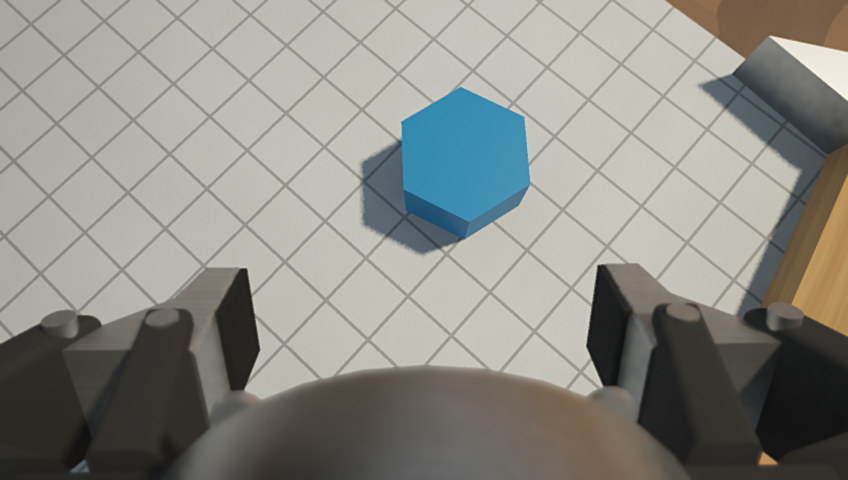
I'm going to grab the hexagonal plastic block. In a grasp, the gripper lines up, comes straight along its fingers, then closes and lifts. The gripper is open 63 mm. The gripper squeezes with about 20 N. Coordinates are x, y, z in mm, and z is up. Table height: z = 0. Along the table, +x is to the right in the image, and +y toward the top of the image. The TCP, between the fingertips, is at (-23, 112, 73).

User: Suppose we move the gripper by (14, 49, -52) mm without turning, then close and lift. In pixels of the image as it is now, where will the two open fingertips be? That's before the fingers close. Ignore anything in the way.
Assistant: (363, 164) and (577, 162)

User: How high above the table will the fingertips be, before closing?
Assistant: 20 mm

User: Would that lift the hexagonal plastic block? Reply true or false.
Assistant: true

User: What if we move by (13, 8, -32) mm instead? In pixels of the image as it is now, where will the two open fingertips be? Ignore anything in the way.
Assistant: (346, 291) and (604, 288)

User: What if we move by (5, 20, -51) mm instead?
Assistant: (329, 260) and (554, 258)

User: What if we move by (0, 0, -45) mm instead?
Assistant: (302, 330) and (543, 328)

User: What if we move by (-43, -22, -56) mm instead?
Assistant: (147, 414) and (379, 411)
